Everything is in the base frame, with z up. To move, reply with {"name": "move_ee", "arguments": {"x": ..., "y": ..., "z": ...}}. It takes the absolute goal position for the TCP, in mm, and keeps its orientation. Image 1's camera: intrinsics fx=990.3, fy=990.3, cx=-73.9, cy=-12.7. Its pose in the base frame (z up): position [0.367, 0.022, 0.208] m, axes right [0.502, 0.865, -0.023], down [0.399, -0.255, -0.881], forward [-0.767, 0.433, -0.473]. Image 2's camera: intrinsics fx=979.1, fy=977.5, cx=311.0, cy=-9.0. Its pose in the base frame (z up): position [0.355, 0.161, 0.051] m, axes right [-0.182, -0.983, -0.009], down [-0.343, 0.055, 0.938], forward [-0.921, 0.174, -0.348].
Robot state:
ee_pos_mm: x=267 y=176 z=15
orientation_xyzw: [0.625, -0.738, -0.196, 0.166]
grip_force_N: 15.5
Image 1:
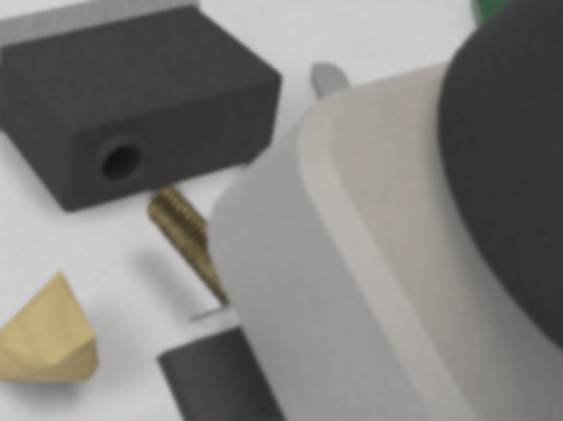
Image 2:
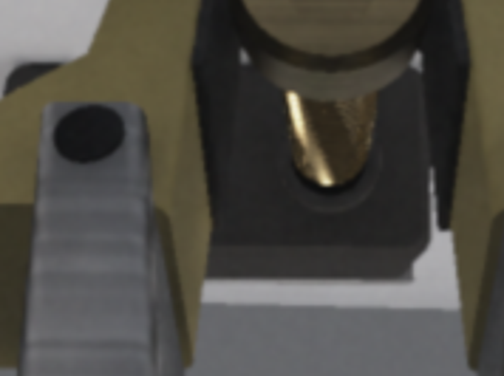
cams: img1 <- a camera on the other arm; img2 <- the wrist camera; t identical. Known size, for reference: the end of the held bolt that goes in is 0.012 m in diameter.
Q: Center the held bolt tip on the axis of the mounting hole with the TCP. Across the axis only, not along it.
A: {"name": "move_ee", "arguments": {"x": 267, "y": 176, "z": 12}}
